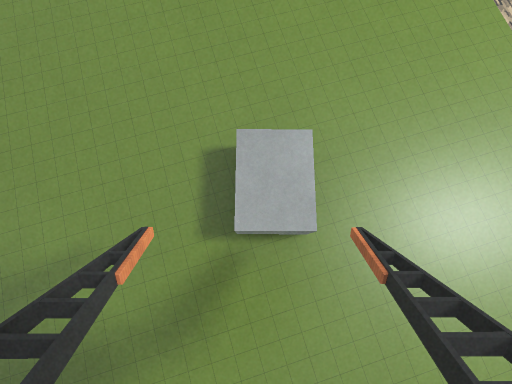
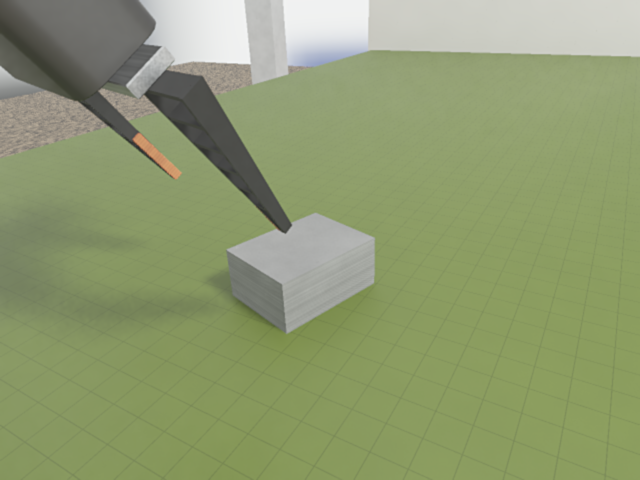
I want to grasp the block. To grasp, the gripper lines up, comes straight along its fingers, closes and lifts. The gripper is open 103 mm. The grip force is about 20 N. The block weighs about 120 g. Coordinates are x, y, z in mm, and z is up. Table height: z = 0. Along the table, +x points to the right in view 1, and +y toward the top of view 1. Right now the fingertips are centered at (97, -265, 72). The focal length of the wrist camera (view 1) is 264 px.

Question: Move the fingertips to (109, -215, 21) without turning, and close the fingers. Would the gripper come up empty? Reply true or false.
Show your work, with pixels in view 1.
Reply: Open fingertips: (200, 170) and (336, 170)
Their height above the table: 21 mm
Way in: clear.
The fingers overlap it by 17 mm from their tips.
Width at the pads: 55 mm
Once gripped, the pads press on it head-on.
Weight: about 120 g
Center of mass: (273, 183)
The pads can hold that.
Answer: false
